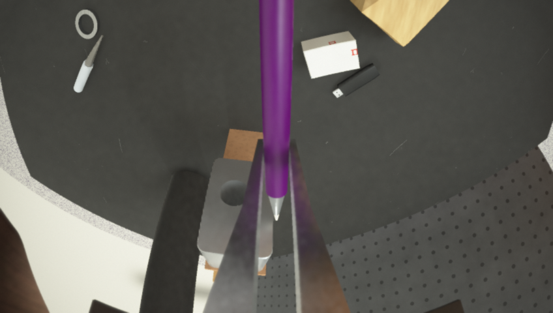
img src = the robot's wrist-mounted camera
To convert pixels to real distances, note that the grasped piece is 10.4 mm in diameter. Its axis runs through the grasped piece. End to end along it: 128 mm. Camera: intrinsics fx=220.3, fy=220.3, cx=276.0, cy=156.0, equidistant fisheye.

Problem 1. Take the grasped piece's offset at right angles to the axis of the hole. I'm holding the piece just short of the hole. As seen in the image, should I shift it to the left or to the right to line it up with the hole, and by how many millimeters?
To the left, 26.3 mm
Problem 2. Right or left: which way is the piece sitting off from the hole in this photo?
right
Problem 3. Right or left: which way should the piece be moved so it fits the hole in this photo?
left
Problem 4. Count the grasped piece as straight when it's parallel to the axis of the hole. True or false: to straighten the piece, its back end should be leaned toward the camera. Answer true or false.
true
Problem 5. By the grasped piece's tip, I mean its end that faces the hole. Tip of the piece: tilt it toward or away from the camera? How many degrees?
Away, 11°
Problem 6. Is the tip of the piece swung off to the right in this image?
Yes.
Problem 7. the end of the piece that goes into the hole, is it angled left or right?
right
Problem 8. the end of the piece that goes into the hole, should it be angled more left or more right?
left
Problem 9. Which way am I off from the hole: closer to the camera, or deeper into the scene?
Closer to the camera.
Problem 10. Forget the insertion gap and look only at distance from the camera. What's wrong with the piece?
Too close to the camera.
